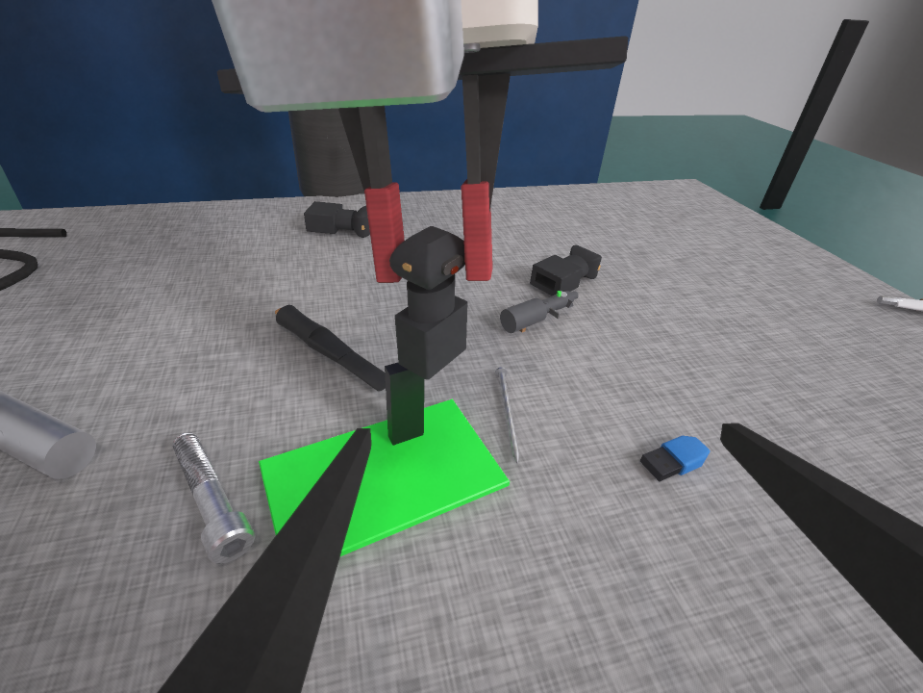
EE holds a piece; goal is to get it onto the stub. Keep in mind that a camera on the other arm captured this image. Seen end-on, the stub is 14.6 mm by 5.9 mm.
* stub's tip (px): (404, 365)
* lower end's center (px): (433, 356)
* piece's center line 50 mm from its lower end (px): (430, 240)
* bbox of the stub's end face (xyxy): [384, 356, 424, 375]
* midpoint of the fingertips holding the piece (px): (435, 275)
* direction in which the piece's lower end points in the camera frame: [-0.01, 0.78, 0.62]
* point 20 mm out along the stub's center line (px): (404, 324)
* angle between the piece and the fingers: 14°
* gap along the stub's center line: 0.41 cm
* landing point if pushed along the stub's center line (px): (432, 364)
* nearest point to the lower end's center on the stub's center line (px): (404, 357)

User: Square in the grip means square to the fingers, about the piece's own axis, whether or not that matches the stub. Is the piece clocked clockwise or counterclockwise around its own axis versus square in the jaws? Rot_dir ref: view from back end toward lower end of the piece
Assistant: clockwise

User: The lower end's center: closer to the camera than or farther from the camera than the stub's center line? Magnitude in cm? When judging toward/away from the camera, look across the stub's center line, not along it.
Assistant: farther, 0.09 cm

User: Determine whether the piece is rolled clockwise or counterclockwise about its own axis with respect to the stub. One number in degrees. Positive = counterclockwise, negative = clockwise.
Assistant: 25

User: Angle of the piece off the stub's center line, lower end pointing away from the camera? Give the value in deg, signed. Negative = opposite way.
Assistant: 1

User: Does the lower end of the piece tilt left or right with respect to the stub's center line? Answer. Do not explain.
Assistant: right

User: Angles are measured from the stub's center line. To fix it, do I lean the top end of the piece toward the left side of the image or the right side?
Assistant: Right side
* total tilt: 3°
